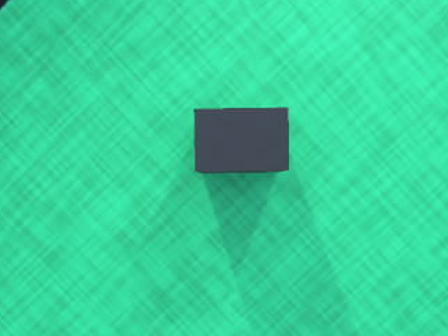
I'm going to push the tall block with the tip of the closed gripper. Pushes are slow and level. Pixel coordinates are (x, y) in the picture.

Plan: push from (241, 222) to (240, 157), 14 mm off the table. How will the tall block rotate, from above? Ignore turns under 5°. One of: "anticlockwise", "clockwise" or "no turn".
no turn
